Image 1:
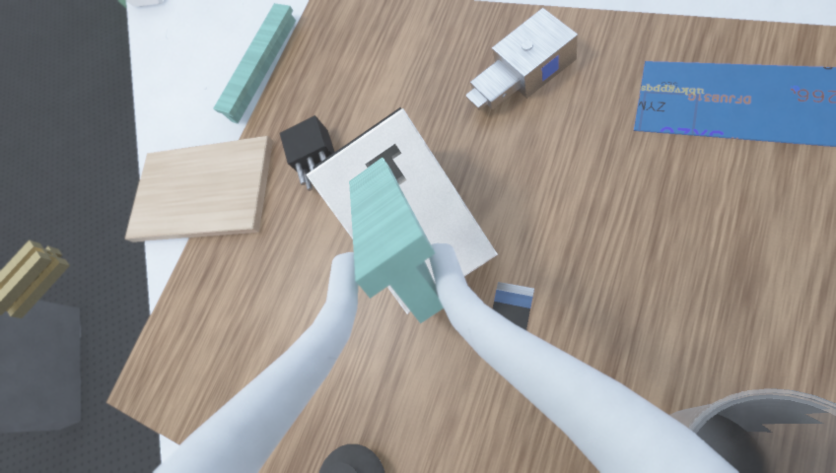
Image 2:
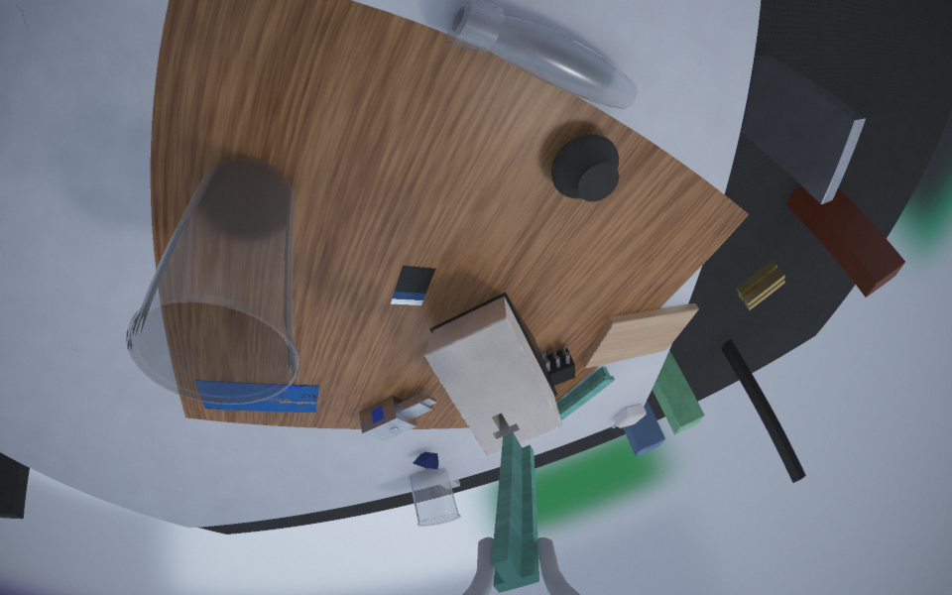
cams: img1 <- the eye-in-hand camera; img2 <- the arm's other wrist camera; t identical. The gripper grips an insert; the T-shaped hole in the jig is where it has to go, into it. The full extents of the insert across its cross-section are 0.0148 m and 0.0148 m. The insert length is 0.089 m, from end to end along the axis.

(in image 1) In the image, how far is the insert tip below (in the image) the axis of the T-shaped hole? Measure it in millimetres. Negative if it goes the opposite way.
+4
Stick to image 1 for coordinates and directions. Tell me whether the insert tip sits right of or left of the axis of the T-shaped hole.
Left
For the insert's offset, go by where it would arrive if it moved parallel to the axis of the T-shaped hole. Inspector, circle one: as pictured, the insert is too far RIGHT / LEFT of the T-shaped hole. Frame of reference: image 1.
Left
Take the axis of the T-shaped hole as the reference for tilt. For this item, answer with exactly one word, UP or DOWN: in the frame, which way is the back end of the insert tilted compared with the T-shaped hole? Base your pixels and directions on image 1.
DOWN
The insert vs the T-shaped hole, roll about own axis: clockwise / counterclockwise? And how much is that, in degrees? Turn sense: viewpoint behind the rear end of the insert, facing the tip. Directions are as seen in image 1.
1° counterclockwise
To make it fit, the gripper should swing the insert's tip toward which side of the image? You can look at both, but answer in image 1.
Right
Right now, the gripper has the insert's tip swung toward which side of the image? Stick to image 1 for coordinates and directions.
Left
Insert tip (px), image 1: [377, 185]
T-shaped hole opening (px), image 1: [390, 169]
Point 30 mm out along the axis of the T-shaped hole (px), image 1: [392, 175]
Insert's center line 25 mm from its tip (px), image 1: [383, 202]
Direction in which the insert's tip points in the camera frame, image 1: [-0.15, -0.32, 0.94]
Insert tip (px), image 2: [514, 445]
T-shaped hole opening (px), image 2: [502, 425]
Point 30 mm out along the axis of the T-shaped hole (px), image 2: [503, 457]
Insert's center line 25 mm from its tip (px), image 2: [513, 472]
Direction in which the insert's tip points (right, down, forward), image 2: [0.10, -0.16, 0.98]
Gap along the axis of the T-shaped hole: 24 mm
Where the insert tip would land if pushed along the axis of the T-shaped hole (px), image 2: [512, 419]
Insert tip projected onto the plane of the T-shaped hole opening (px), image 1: [378, 179]
